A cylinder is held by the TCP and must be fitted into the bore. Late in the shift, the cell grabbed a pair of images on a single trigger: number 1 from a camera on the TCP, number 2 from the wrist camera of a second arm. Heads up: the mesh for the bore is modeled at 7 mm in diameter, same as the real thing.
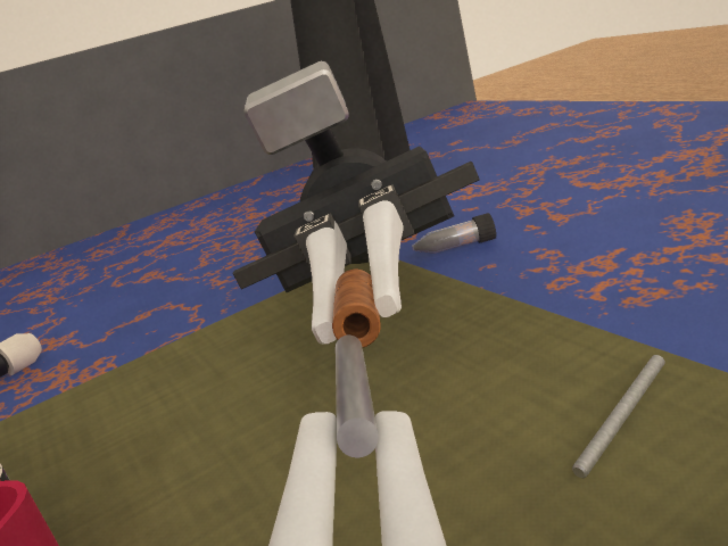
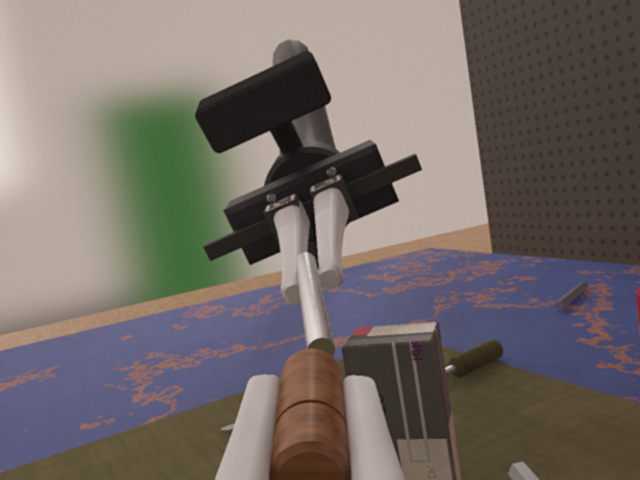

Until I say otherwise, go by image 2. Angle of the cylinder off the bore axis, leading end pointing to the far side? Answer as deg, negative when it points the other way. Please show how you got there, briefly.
Leading end at (321, 350)
50 mm back along its center line: (306, 269)
If it were straight, that would be at (319, 285)
The difference has a component of 16.6 px to the near side
At about 3.06 px/mm, that's 16.6 / 3.06 = 5.4 mm
Its back end leans asin(5.4 / 50) = 6° that way, so its leading end points to the far side
So: 6

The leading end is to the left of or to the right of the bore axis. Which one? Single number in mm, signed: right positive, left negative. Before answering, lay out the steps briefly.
Leading end at (321, 350), bore at (311, 375)
Gap along the axis ≈ 13.0 mm
Pushed straight in, it lands at (321, 375)
Its miss has a component of 10.1 px right
Scale that way ≈ 4.77 px/mm
Offset = 10.1 / 4.77 = 2.1 mm
So: 2.1

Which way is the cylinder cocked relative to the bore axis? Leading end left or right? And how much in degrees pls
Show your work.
Leading end at (321, 350)
50 mm back along its center line: (306, 269)
If it were straight, that would be at (319, 285)
The difference has a component of 12.8 px left
At about 3.18 px/mm, that's 12.8 / 3.18 = 4.0 mm
Its back end leans asin(4.0 / 50) = 5° that way, so its leading end points right
So: 5° right
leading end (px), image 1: (348, 348)
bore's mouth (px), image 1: (356, 326)
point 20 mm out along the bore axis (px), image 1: (357, 356)
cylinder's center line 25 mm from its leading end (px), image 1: (351, 378)
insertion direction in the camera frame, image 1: [-0.02, -0.26, 0.96]
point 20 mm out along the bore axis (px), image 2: (312, 338)
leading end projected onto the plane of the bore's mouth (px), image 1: (348, 329)
